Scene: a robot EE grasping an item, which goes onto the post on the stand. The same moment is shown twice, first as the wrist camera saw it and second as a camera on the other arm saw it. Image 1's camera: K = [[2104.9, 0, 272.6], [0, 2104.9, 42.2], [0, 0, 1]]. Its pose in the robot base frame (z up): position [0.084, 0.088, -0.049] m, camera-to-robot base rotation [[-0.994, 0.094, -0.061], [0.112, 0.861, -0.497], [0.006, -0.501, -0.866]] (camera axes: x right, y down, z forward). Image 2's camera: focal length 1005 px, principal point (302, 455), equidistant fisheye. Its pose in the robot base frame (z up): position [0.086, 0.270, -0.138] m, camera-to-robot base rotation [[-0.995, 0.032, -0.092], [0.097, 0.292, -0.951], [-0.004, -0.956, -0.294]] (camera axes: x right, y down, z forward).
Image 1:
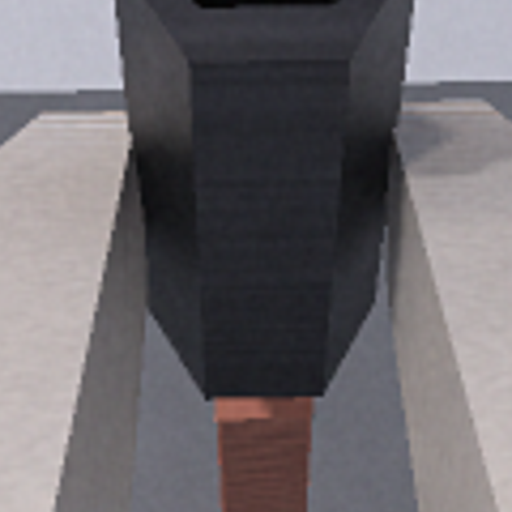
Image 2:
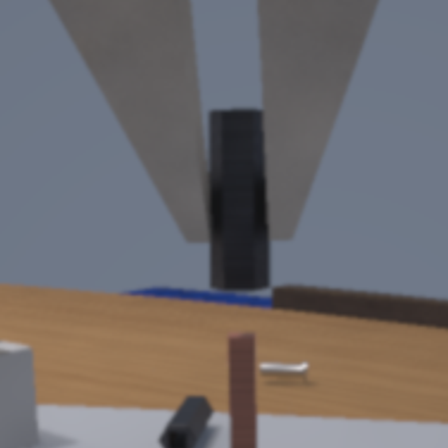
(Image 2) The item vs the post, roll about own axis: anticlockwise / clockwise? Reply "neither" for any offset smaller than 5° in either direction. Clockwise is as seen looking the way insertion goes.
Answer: neither
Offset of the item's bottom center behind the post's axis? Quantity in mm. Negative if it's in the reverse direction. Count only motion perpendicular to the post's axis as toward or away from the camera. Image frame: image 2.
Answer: 0.1
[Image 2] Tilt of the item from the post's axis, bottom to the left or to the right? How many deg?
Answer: 0°
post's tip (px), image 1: (263, 372)
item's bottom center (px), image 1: (261, 306)
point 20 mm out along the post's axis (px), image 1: (264, 246)
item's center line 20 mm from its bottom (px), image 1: (263, 159)
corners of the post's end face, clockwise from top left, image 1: (214, 329), (309, 326), (313, 417), (216, 420)
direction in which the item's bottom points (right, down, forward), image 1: [-0.01, 0.50, 0.87]
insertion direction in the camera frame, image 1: [-0.01, 0.50, 0.87]
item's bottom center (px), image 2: (240, 288)
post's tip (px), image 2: (241, 334)
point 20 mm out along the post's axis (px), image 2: (240, 249)
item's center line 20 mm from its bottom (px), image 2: (239, 202)
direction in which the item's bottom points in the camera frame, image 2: [0.00, 0.96, 0.29]
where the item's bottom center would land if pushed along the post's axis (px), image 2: (241, 334)
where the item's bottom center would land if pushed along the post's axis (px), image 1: (261, 371)
